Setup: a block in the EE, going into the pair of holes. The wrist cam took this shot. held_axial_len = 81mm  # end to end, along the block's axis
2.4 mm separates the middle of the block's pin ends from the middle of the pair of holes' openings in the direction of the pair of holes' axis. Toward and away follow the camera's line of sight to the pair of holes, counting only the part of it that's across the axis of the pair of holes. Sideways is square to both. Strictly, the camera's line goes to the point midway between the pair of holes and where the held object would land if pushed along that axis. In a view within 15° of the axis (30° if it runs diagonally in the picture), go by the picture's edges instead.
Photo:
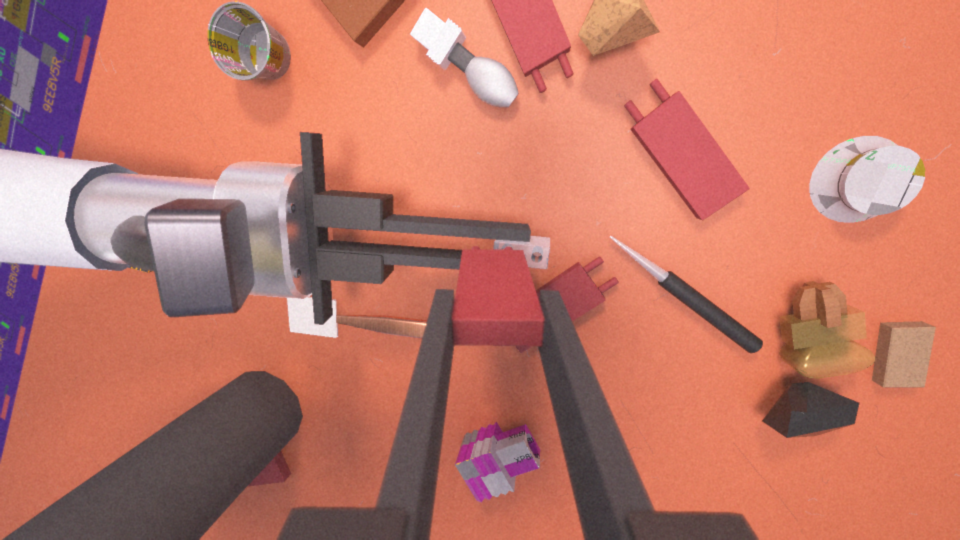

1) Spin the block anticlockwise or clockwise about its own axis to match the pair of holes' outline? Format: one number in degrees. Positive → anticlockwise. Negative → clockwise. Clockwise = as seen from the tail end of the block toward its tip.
-2.8
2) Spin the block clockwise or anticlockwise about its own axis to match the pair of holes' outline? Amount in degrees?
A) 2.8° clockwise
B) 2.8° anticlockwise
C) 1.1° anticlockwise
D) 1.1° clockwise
A
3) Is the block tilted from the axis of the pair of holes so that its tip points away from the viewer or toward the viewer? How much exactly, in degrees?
0.3° toward
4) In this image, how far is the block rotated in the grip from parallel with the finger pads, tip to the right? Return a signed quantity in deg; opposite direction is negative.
0.0
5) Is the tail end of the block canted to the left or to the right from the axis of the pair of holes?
Right
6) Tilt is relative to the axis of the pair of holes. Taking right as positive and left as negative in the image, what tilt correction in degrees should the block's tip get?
11.1°
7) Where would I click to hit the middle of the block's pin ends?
(492, 250)
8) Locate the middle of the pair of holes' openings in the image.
(520, 255)
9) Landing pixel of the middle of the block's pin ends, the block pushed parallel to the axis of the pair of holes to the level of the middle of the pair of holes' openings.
(492, 249)
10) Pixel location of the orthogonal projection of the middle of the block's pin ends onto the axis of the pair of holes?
(520, 256)
